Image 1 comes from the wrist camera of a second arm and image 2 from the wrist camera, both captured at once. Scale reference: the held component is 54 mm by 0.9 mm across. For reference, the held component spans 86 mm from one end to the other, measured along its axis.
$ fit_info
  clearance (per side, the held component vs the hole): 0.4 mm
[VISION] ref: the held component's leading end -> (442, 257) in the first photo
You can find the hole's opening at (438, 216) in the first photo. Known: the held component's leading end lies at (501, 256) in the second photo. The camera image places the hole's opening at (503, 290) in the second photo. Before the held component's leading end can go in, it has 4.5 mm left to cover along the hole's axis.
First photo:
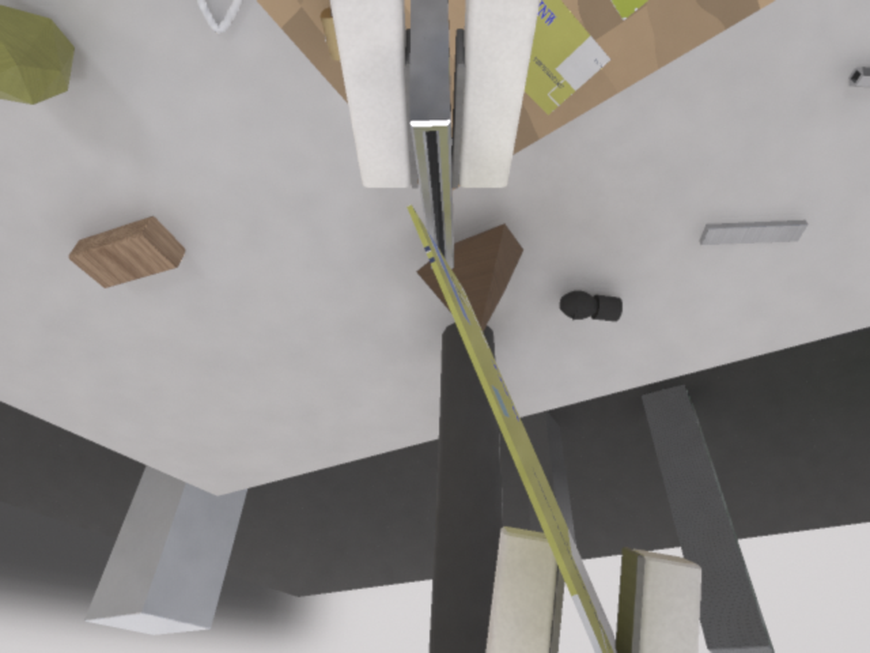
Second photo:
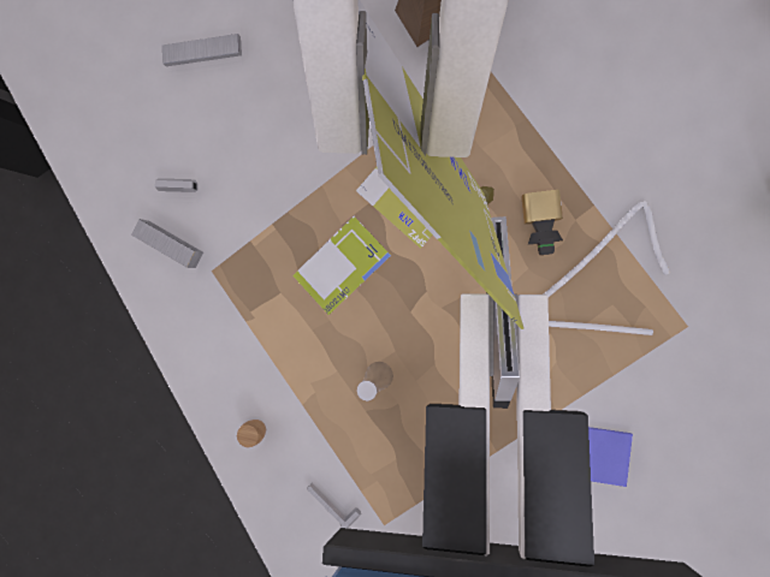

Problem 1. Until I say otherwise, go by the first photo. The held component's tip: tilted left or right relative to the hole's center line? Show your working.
Tip at (442, 257)
50 mm back along its center line: (539, 483)
If it were straight, that would be at (445, 502)
The difference has a component of 93.7 px right
At about 5.26 px/mm, that's 93.7 / 5.26 = 17.8 mm
Its rear end leans asin(17.8 / 50) = 21° that way, so its tip points left
Final answer: left
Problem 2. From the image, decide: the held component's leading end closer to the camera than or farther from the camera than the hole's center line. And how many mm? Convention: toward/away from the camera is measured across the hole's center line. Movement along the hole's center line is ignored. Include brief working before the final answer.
The first photo: tip at (442, 257), hole at (438, 216)
The second photo: tip at (501, 256), hole at (503, 290)
Let g be the gap along the axis, d the offset away from the first photo's camera, and s the offset to the right in the first photo
s ≈ 0.7 mm
In the first photo it looks 8.7 mm out along the axis: 0.9 g + 0.44 d = 8.7
In the second photo it looks 11.3 mm out along the axis: 0.42 g + 0.89 d - 0.16 s = 11.3
Solving: g = 4.4 mm, d = 10.7 mm
Final answer: farther, 10.7 mm
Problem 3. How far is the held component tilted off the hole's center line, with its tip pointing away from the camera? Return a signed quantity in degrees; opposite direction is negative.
+2
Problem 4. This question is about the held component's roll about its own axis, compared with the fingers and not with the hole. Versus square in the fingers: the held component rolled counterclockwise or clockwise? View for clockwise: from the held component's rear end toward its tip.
counterclockwise
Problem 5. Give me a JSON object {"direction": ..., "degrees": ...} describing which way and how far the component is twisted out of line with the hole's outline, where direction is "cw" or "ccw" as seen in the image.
{"direction": "ccw", "degrees": 10}
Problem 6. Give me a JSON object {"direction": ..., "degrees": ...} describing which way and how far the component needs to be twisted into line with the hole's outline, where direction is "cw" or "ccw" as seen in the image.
{"direction": "cw", "degrees": 10}
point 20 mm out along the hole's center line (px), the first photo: (439, 313)
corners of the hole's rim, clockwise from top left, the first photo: (425, 135), (436, 135), (445, 265), (439, 265)
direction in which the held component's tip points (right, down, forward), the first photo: [-0.36, -0.89, 0.27]
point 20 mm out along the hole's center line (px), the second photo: (508, 262)
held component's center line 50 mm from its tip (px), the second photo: (440, 173)
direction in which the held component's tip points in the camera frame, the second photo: [0.50, 0.36, 0.79]
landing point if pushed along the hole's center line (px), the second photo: (500, 262)
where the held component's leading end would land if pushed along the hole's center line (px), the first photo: (441, 238)
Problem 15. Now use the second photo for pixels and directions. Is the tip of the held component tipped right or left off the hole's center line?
right
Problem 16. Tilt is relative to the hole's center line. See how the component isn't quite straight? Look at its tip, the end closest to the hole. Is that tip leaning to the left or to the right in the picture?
Right
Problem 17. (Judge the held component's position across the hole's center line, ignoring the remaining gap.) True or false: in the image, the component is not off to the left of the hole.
False
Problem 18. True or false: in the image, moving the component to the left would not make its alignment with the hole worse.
False
